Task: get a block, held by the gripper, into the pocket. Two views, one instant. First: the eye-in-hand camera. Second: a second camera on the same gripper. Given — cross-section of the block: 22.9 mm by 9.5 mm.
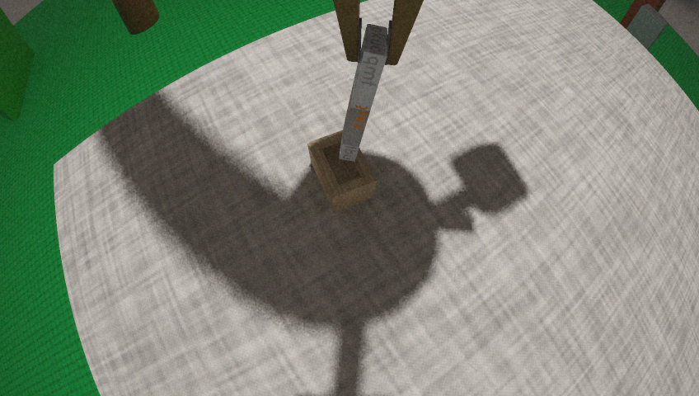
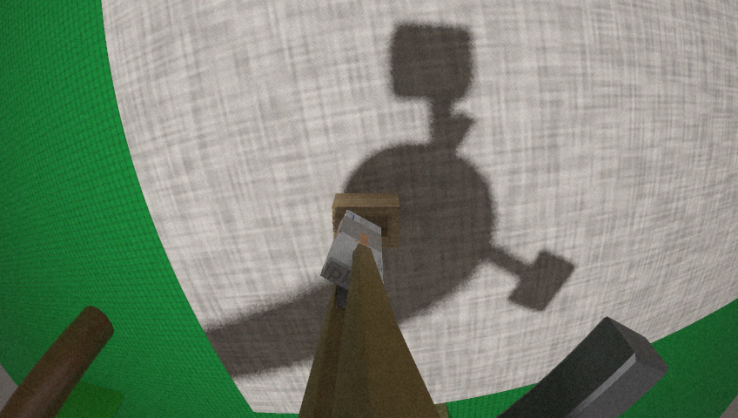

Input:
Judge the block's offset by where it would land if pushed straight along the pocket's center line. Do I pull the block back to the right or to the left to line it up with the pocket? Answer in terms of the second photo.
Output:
right
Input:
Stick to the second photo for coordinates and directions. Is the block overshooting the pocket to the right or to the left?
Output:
left
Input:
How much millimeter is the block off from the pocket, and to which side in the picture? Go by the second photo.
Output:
3.5 mm to the left
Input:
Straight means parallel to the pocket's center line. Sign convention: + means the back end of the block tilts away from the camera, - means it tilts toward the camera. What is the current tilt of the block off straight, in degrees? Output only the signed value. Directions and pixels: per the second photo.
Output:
-9
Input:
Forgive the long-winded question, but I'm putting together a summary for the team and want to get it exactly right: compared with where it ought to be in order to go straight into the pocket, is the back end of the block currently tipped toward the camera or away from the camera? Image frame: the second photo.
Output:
Toward
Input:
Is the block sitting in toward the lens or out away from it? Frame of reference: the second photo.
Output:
in
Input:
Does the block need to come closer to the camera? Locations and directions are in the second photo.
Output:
No.
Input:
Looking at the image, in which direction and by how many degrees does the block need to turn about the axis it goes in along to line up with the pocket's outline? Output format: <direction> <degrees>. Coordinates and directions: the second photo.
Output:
counterclockwise 30
